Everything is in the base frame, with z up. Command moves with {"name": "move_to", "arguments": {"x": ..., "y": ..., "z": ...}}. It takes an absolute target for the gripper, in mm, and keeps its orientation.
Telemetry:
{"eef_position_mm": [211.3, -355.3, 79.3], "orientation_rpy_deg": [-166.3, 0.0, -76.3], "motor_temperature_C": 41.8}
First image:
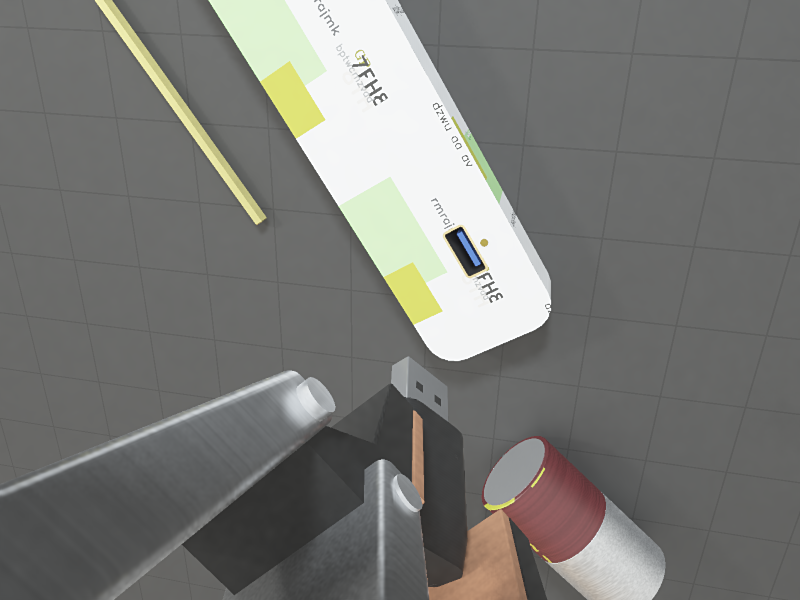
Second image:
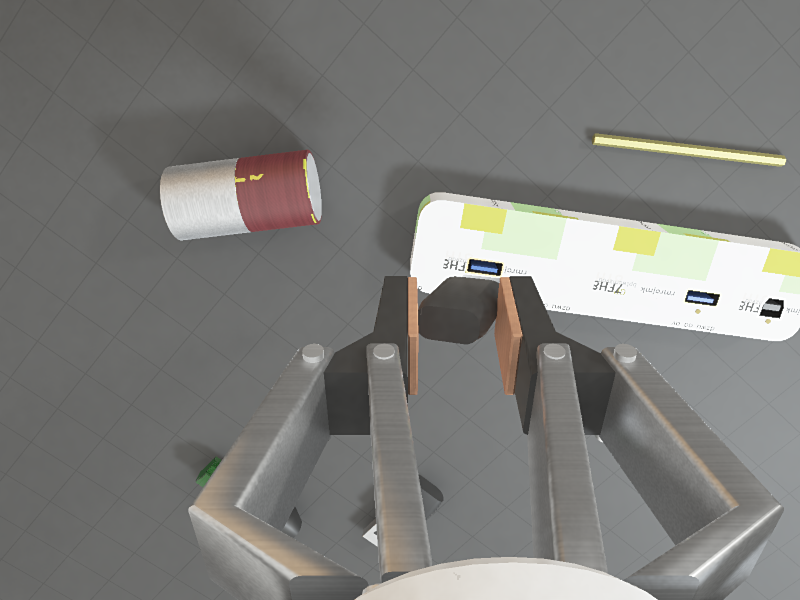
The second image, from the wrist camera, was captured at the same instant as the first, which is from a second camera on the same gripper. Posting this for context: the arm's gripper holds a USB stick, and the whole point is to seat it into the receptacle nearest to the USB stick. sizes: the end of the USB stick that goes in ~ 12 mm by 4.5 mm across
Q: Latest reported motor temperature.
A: 41.8 C

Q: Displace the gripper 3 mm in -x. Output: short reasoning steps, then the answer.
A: Now at [211.3, -355.3, 79.3]
Move by [-3.0, 0.0, 0.0]
x: 211.3 - 3.0 = 208.3
y: -355.3 + 0.0 = -355.3
z: 79.3 + 0.0 = 79.3
Answer: {"name": "move_to", "arguments": {"x": 208.3, "y": -355.3, "z": 79.3}}
